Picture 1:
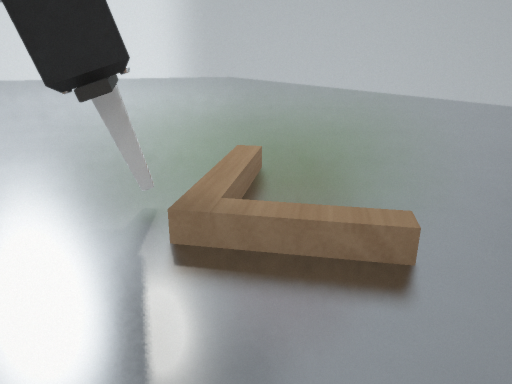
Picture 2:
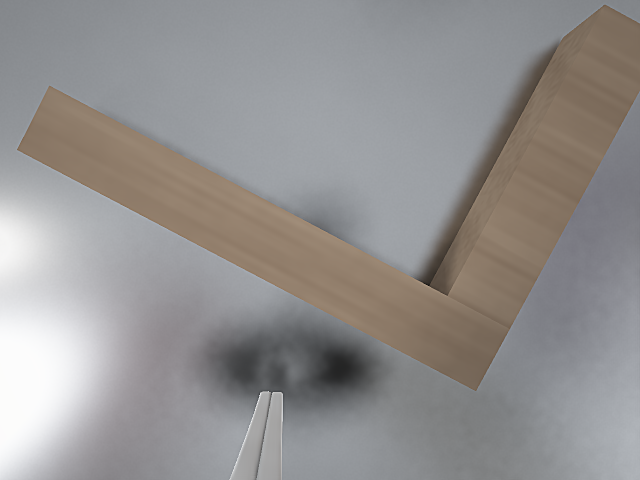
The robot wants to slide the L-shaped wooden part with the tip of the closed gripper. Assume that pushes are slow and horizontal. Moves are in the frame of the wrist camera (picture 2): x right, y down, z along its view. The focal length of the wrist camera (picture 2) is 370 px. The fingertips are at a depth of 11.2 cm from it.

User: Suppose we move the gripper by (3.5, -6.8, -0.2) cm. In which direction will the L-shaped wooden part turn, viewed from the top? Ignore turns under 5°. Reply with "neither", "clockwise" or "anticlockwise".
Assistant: neither

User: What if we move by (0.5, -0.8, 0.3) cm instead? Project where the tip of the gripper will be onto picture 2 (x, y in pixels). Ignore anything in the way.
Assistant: (287, 371)

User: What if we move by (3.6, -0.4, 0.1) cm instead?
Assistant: (390, 384)
